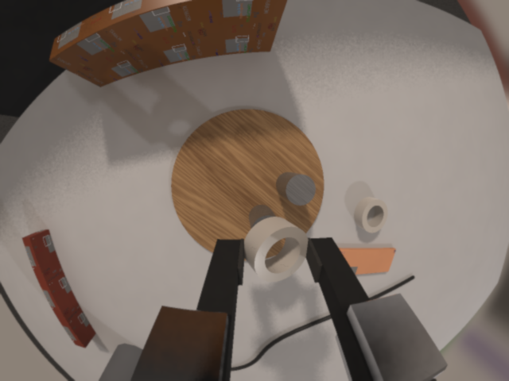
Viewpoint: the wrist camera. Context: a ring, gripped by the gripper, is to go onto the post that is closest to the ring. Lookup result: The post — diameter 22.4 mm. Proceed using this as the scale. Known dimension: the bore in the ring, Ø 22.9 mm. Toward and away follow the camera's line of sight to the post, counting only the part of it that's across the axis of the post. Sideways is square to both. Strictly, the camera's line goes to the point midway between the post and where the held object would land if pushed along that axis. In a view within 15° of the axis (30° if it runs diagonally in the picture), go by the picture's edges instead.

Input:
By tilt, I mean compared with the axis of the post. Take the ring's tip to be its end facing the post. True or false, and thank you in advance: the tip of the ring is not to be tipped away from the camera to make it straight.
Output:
False
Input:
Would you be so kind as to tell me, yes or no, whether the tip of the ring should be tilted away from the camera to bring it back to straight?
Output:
Yes
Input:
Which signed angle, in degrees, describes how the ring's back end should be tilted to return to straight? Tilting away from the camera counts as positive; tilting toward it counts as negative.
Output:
-14°
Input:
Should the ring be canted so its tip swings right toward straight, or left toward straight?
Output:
Right
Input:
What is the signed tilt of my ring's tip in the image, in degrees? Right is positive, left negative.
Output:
-16°
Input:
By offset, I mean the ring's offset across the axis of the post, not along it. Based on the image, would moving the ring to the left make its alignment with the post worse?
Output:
Yes
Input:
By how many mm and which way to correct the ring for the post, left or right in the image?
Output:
2 mm right
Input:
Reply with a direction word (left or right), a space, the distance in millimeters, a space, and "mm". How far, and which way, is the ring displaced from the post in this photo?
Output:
left 2 mm
